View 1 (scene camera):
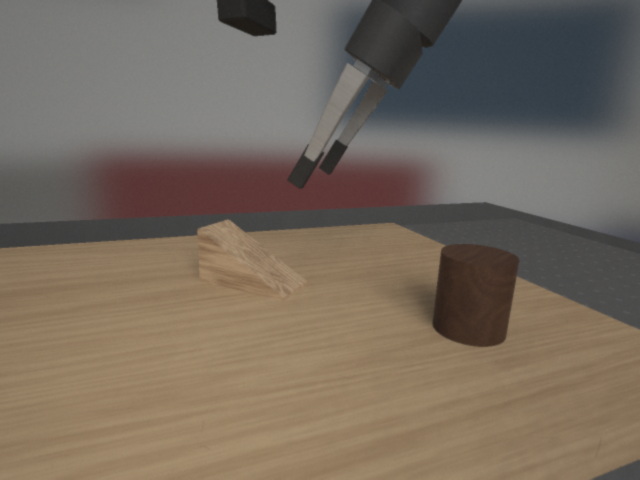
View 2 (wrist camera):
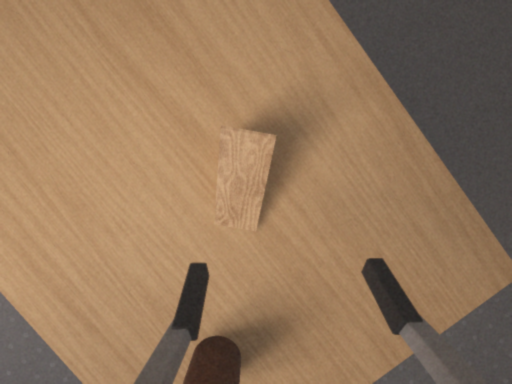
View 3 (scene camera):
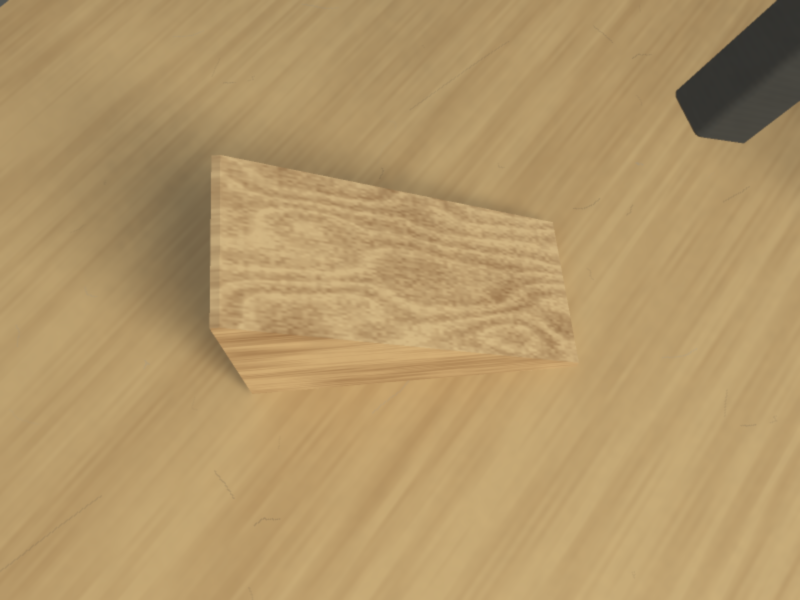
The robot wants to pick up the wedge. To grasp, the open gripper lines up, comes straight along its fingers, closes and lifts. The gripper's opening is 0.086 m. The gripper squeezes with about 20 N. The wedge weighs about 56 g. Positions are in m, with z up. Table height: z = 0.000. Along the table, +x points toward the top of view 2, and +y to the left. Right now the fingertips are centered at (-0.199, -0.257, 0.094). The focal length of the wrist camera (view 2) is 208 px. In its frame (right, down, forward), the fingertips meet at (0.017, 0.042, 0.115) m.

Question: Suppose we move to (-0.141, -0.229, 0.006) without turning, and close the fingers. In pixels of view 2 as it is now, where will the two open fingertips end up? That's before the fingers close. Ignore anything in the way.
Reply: (197, 170) and (287, 168)

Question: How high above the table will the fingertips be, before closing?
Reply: 0.006 m

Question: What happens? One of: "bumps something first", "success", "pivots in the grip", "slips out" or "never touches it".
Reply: success

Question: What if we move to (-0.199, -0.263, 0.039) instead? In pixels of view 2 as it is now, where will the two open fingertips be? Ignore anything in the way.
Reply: (229, 239) and (334, 237)

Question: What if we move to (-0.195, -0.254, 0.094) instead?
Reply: (202, 262) and (358, 258)

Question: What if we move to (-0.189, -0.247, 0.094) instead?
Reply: (189, 251) and (345, 247)

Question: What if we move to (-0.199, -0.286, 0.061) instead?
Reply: (259, 248) and (378, 245)

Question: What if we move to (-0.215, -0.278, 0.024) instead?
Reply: (248, 253) and (343, 250)

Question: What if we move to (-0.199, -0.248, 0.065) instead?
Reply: (203, 251) and (327, 248)

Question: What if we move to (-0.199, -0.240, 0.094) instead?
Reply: (176, 269) and (332, 265)
